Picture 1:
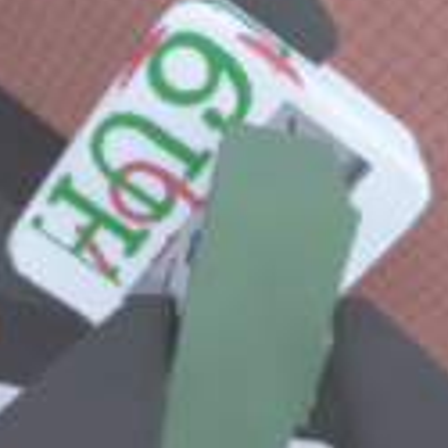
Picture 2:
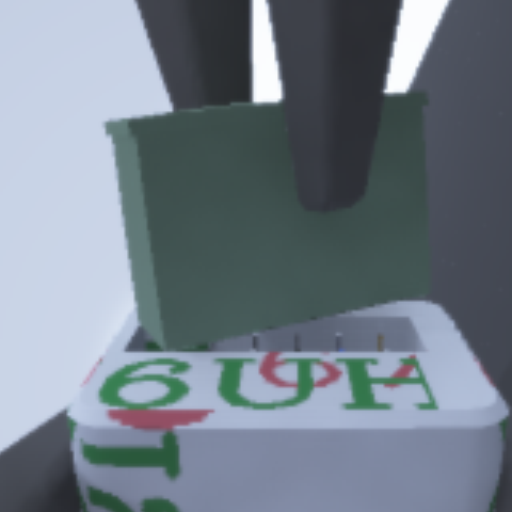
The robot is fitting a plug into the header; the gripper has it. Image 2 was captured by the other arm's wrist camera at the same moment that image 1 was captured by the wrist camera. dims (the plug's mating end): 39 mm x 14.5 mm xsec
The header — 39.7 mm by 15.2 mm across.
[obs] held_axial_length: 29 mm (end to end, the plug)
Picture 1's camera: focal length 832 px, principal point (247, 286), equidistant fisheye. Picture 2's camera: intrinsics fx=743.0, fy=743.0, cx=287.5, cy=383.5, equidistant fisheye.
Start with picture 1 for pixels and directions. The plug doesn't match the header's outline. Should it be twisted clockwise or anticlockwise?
clockwise
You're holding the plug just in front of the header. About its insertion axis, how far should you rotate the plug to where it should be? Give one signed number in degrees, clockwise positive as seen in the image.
+24°
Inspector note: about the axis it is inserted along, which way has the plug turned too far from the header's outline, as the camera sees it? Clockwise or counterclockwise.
counterclockwise
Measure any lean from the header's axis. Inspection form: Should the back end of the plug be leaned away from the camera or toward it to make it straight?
The back end should be leaned 4° away from the camera.
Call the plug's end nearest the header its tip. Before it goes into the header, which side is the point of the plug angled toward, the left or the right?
It's angled toward the left.
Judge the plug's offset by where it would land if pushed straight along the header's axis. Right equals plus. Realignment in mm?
-1.2 mm
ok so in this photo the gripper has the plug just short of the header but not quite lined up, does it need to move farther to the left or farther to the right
farther to the left
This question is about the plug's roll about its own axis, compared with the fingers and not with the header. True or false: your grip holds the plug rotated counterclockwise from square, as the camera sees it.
False
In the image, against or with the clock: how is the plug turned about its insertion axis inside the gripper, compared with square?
with the clock
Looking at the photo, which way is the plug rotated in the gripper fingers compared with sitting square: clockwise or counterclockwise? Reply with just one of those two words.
clockwise
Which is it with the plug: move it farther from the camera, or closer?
Move it closer to the camera, 2.4 mm.
